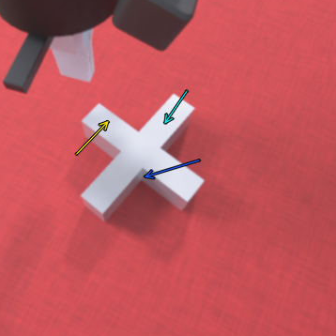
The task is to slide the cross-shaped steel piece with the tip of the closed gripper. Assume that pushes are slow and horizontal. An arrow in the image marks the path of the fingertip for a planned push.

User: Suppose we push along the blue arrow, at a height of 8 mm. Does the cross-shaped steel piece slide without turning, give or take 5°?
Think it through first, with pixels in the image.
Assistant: The push goes from [199, 160] to [145, 176].
In the image, it goes mostly left.
The center of mass is at [139, 156].
The push's line passes below the center of mass.
Pushing left, below the center of mass, turns it clockwise.
Answer: No
